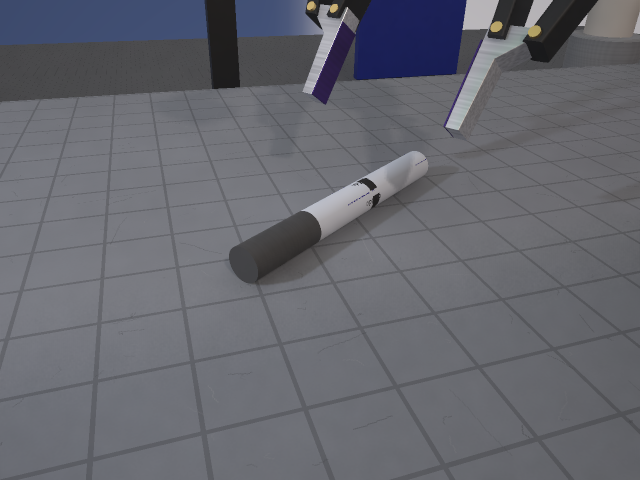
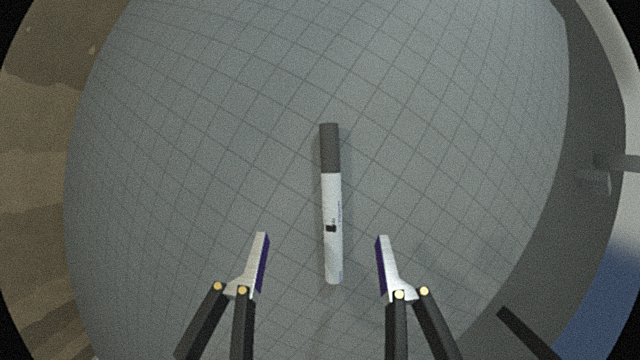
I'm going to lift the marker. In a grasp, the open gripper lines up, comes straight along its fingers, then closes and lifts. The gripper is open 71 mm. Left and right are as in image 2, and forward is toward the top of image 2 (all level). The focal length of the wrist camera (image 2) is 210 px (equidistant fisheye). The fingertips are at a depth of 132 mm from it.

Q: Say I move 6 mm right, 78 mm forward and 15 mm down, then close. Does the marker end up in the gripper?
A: No

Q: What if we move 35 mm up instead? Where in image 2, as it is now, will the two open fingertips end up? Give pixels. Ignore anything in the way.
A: (252, 261) and (391, 264)

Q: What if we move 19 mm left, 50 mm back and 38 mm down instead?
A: (263, 271) and (341, 275)

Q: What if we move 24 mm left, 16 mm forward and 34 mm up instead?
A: (207, 228) and (345, 236)

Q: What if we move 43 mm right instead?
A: (333, 239) and (432, 236)
